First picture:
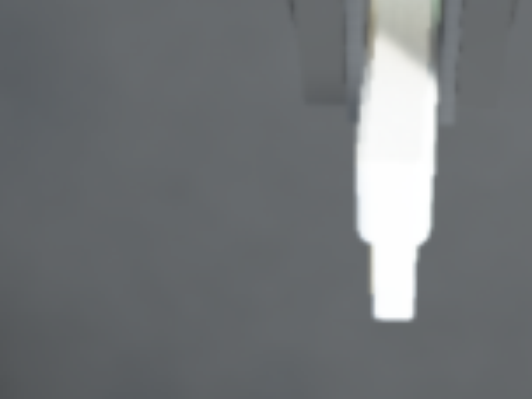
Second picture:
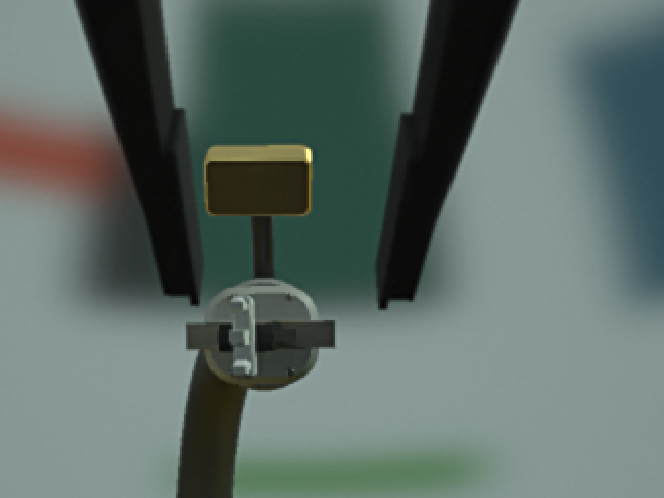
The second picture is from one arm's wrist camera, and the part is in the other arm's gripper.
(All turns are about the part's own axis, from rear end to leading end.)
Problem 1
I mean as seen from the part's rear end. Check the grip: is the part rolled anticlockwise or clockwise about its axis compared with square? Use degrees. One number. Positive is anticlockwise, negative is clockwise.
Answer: -2.1

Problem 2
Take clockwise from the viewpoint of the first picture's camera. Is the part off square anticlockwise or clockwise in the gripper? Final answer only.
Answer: clockwise
